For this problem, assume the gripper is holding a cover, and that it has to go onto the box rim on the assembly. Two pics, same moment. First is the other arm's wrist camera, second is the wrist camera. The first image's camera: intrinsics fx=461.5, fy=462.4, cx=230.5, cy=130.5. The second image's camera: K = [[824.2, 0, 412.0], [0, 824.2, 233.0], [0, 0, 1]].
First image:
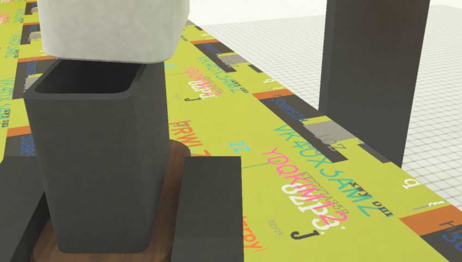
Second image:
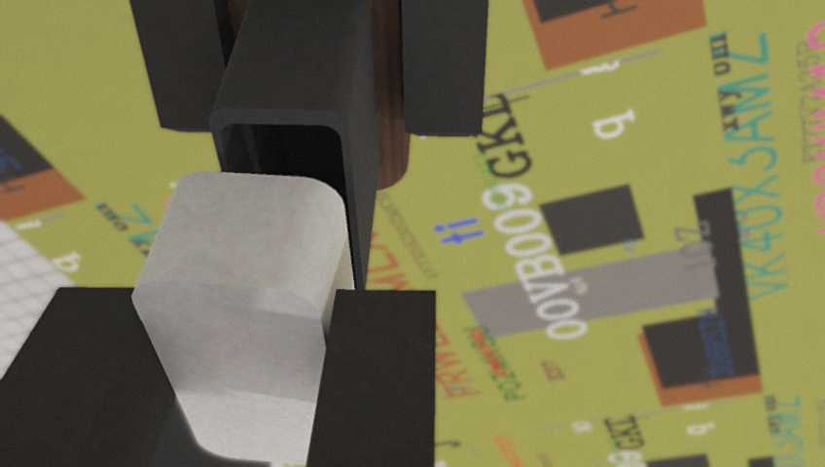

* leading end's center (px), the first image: [129, 29]
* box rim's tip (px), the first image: [104, 57]
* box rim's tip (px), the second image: [295, 221]
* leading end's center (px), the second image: [279, 280]
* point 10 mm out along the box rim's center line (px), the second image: [279, 298]
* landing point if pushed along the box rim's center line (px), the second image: [282, 266]
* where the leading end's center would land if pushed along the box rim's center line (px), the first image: [130, 41]
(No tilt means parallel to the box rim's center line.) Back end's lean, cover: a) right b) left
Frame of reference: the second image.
b
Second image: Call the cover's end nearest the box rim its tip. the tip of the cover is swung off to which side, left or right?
right
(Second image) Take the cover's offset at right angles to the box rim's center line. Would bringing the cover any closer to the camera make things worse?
No
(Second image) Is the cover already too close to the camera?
No
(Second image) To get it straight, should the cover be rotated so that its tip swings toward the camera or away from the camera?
Away from the camera
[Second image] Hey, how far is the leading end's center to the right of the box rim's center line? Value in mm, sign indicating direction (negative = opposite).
-0.4
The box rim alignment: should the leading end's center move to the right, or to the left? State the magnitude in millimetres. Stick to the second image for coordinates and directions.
0.4 mm right
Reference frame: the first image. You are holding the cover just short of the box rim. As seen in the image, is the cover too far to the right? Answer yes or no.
Yes
